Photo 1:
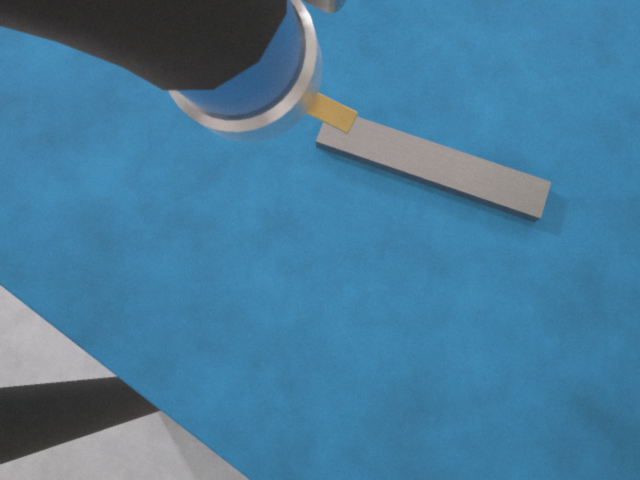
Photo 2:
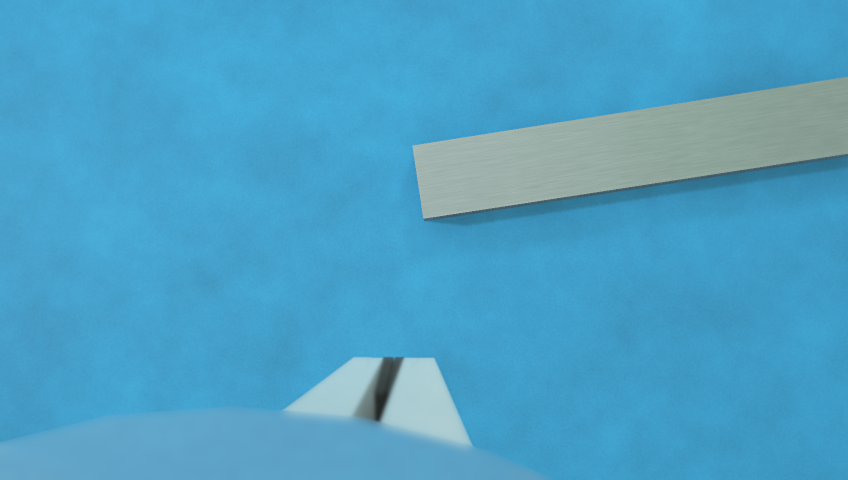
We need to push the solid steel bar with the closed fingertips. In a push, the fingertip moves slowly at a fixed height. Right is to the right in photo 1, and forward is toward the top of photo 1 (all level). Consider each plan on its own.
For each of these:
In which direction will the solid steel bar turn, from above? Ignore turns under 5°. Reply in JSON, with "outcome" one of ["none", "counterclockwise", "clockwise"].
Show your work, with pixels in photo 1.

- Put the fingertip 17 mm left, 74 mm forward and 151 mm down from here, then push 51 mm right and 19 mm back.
Center of mass: (430, 164)
Path: (273, 109) to (329, 128)
The line of the push goes through the center of mass.
That leaves almost no lever to turn it.
Answer: {"outcome": "none"}

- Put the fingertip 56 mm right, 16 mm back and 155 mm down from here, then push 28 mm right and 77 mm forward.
Center of mass: (430, 164)
Path: (354, 205) to (384, 124)
Looking along the push, its line passes 51 mm left of the center of mass.
Pushing on the left turns it clockwise.
Answer: {"outcome": "clockwise"}

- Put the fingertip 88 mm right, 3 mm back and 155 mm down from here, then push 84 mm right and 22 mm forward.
Center of mass: (430, 164)
Path: (390, 191) to (482, 168)
Looking along the push, its line passes 15 mm right of the center of mass.
Pushing on the right turns it counterclockwise.
Answer: {"outcome": "counterclockwise"}

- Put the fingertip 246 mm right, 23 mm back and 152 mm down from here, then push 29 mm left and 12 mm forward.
Center of mass: (430, 164)
Path: (571, 211) to (538, 198)
Looking along the push, its line passes 4 mm right of the center of mass.
That leaves almost no lever to turn it.
Answer: {"outcome": "none"}

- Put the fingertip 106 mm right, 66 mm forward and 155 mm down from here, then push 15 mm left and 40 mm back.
Center of mass: (430, 164)
Path: (407, 119) to (393, 160)
Looking along the push, its line passes 33 mm right of the center of mass.
Pushing on the right turns it counterclockwise.
Answer: {"outcome": "counterclockwise"}
